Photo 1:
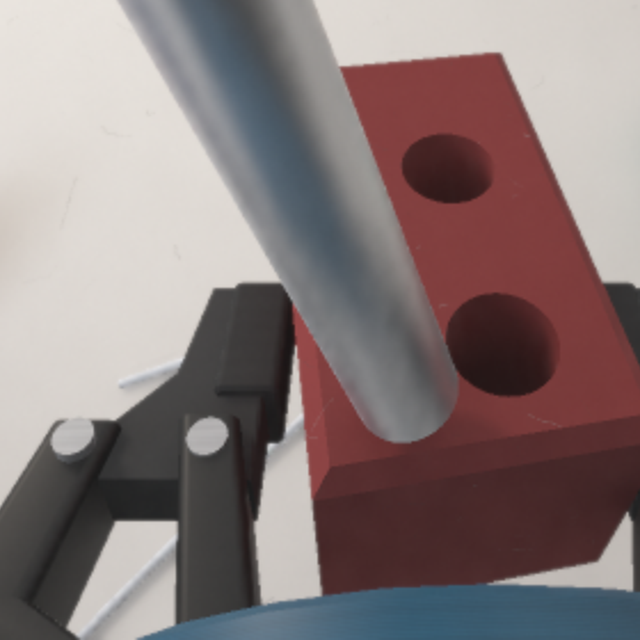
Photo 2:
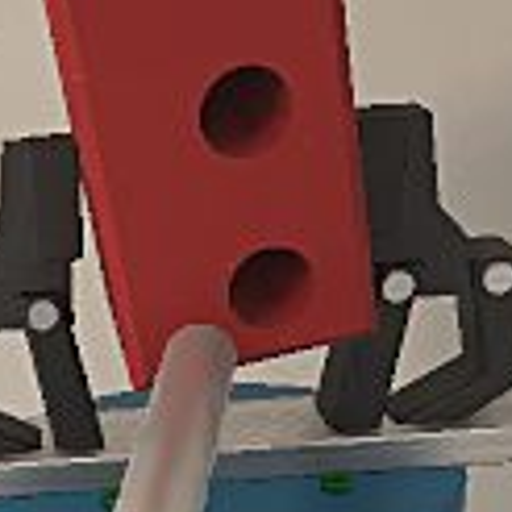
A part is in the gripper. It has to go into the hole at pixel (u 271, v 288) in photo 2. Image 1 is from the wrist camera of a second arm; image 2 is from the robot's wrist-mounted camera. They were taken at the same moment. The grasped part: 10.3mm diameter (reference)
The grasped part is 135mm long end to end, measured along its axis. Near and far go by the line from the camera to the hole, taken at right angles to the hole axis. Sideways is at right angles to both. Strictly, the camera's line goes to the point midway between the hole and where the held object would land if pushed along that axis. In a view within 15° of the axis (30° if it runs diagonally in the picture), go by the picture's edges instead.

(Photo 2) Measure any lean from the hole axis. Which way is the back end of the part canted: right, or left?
It's canted left.
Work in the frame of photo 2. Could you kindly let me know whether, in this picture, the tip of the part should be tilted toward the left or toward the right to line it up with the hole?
The tip should be tilted toward the left.
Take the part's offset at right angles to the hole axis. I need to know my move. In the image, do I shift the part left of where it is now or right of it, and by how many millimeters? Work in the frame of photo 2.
Right of it, 13 mm
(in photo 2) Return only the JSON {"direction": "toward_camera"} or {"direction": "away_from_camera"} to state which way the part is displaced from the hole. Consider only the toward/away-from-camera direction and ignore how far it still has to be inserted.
{"direction": "away_from_camera"}
